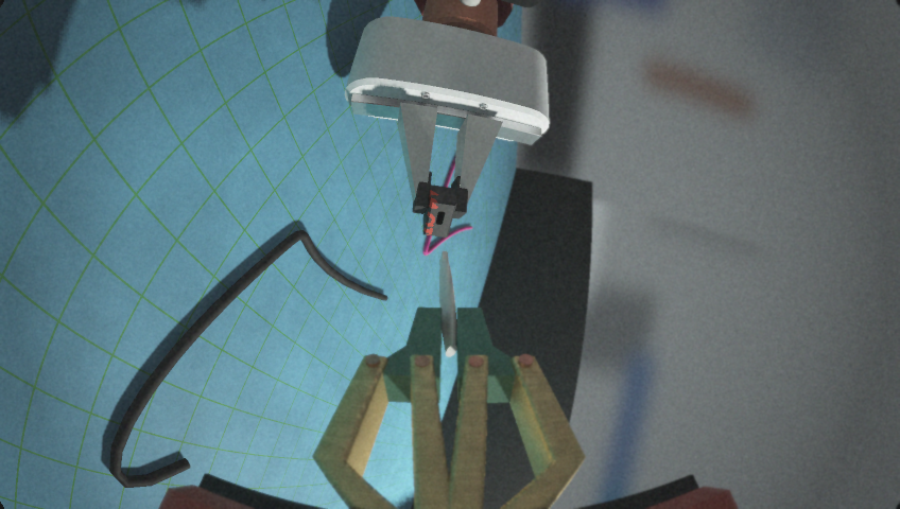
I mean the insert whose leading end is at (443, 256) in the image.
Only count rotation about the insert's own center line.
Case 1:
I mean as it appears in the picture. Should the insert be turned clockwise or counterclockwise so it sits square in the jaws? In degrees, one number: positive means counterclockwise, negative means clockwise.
13
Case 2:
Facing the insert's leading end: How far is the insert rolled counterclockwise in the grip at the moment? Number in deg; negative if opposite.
13
